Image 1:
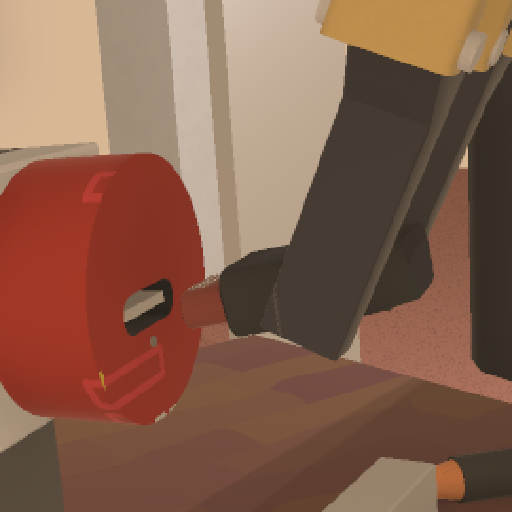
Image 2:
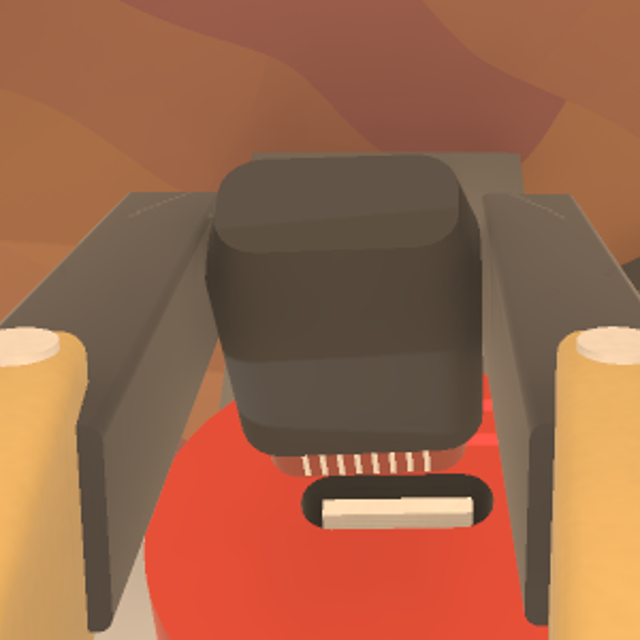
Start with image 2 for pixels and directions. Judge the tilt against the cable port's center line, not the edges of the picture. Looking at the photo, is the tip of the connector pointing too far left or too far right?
It's pointing too far right.
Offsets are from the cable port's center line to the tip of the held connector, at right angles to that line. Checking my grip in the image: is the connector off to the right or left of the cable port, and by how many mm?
Left, 2.8 mm
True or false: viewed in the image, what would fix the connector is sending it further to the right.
True
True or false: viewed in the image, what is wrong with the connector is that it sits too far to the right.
False
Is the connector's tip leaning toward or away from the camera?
It's leaning away from the camera.
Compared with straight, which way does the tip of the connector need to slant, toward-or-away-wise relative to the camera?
Toward the camera
